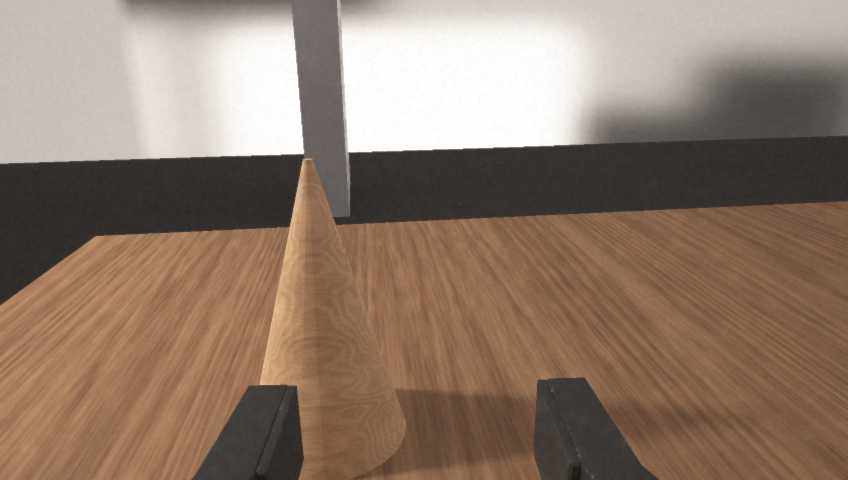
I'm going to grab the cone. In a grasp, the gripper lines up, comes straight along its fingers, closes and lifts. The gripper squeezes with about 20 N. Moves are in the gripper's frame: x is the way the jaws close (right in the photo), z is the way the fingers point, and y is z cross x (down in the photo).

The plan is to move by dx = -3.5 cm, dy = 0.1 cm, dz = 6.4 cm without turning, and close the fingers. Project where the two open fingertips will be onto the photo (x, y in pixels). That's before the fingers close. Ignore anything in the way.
(232, 311) and (394, 308)

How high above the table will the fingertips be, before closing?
5.7 cm

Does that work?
No

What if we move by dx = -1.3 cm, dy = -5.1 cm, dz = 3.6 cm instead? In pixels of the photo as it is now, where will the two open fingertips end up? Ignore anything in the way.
(259, 178) and (467, 174)
